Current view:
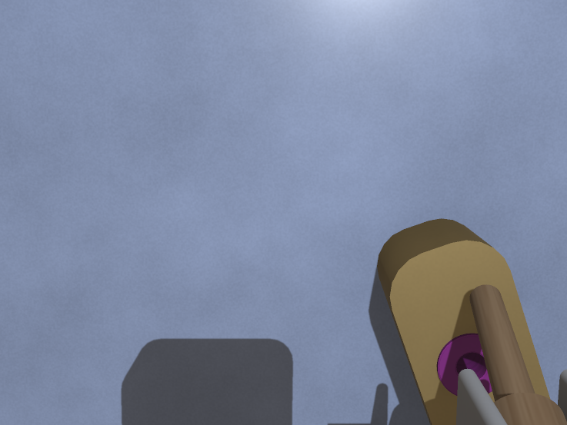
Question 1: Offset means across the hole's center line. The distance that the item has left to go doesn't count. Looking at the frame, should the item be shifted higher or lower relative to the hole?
Lower
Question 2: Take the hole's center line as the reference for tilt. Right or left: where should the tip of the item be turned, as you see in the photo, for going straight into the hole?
left
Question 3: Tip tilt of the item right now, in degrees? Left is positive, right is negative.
-6°
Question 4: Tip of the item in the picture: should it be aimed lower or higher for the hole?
lower
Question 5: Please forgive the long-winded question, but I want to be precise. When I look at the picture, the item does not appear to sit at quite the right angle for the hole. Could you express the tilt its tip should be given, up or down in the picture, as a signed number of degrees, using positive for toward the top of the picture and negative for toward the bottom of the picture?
-13°
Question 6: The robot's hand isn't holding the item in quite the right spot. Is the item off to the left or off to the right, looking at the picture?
It's off to the right.
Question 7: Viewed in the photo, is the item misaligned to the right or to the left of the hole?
Right
